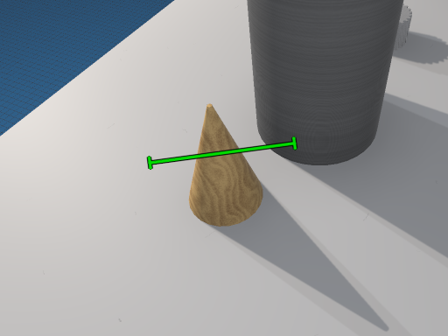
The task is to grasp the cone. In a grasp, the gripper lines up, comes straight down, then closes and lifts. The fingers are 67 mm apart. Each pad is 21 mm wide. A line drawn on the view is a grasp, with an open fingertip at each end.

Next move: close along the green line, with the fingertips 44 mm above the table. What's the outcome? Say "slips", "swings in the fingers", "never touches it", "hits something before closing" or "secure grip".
secure grip
